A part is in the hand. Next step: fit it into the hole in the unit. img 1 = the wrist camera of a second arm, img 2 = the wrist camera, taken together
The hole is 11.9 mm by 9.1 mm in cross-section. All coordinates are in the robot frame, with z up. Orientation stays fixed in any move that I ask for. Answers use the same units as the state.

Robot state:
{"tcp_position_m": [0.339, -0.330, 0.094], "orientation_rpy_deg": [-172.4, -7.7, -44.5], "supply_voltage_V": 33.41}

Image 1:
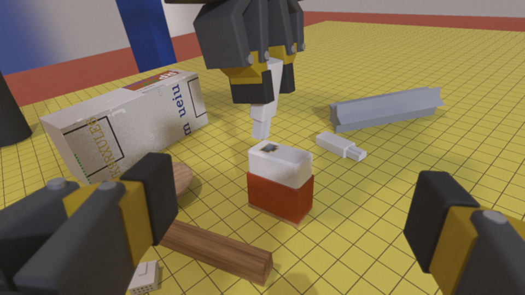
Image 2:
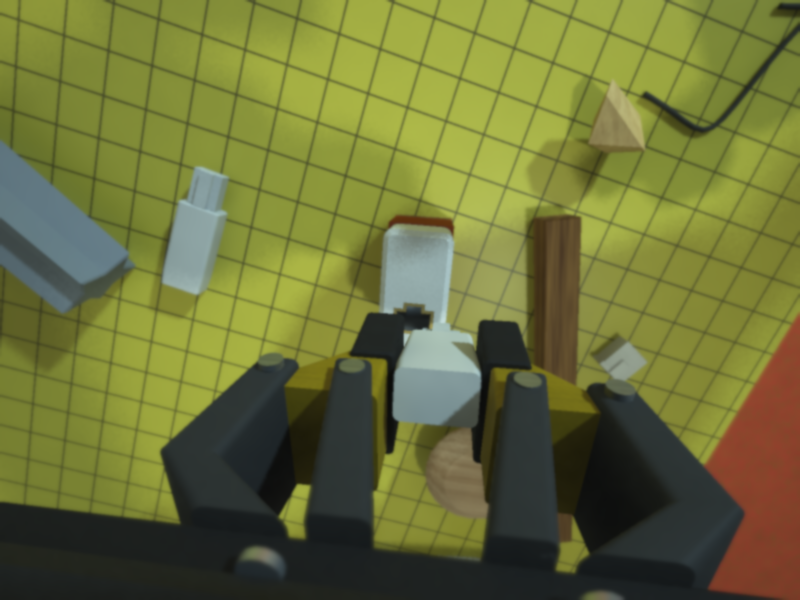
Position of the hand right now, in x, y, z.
[0.339, -0.330, 0.094]
